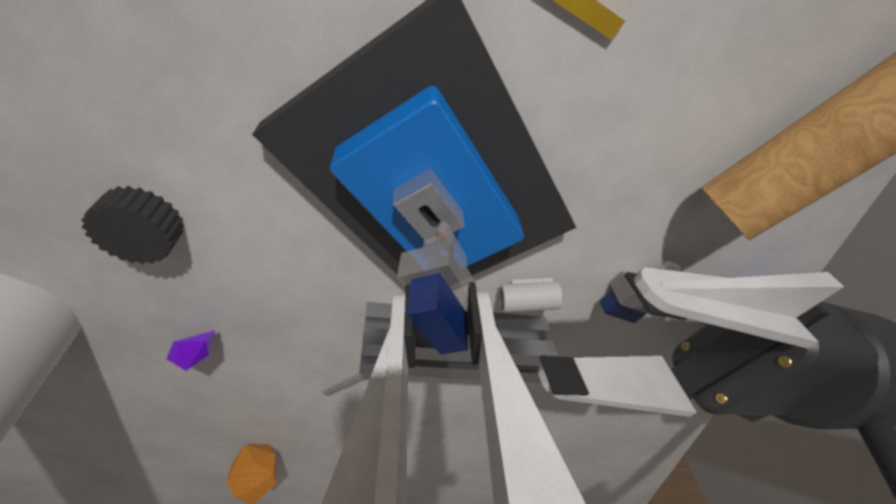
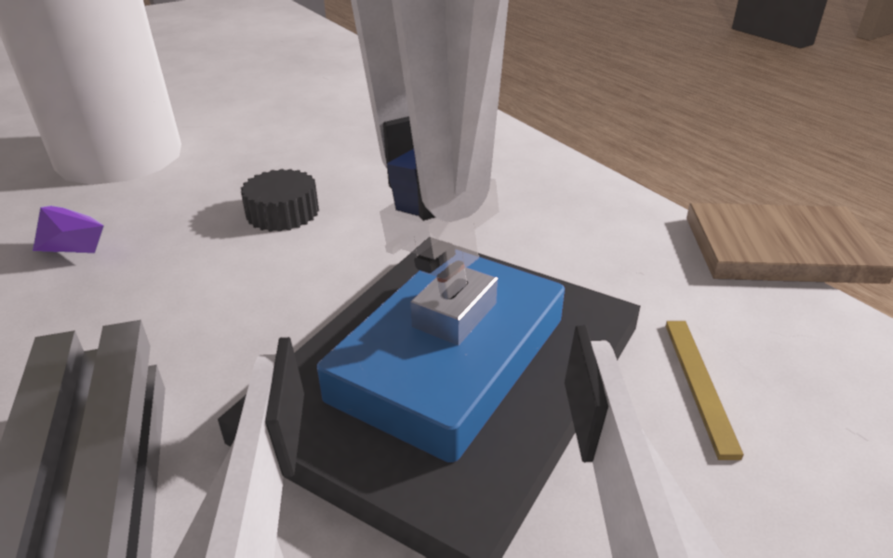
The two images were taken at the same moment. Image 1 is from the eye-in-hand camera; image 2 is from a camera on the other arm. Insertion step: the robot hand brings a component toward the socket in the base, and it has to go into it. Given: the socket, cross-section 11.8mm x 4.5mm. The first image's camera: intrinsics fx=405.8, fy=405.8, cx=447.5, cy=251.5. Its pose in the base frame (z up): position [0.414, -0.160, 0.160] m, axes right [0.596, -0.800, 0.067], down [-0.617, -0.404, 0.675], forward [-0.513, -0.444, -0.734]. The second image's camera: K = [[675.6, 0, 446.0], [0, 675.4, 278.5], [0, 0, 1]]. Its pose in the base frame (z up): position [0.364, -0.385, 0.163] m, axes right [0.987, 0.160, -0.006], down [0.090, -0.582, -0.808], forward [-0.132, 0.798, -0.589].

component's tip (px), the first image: (447, 231)
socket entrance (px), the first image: (430, 216)
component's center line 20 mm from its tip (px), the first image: (443, 271)
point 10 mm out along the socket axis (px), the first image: (430, 233)
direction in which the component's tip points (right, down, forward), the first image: [0.06, -0.74, 0.68]
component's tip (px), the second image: (453, 290)
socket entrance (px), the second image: (454, 288)
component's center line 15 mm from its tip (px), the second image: (446, 247)
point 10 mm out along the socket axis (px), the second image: (455, 262)
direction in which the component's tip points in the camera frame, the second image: [0.14, 0.84, 0.53]
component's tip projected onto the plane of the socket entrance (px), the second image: (453, 303)
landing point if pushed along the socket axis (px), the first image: (446, 223)
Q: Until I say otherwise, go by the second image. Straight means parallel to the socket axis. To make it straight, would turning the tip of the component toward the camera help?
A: No
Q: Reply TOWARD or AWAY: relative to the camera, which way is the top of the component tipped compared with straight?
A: AWAY
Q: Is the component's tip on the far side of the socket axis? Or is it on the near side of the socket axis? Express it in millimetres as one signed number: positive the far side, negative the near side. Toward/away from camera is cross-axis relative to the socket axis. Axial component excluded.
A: -7.3
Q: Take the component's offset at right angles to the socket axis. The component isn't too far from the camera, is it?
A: No, it isn't.
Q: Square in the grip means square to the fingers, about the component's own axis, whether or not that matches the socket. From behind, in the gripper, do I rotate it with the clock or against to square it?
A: with
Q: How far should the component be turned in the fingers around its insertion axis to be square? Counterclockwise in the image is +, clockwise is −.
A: -24°
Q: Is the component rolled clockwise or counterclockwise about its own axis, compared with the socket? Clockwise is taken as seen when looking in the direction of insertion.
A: clockwise
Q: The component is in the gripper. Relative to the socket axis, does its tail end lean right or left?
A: left
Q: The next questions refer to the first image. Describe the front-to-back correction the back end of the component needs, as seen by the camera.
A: Leaning toward the camera
